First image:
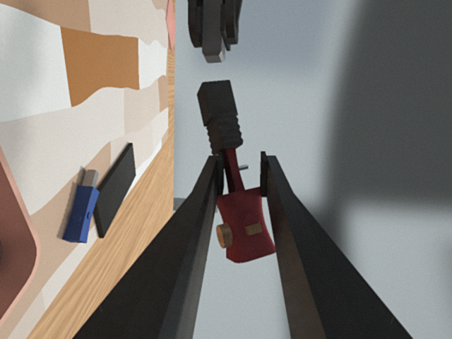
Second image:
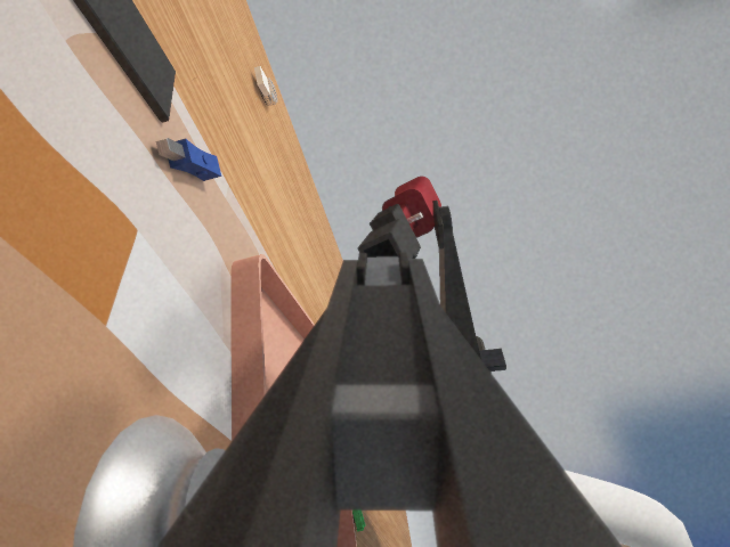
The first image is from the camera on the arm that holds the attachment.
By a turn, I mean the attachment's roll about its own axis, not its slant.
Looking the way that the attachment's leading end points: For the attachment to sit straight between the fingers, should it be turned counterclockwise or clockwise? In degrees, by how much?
counterclockwise, 20.8°
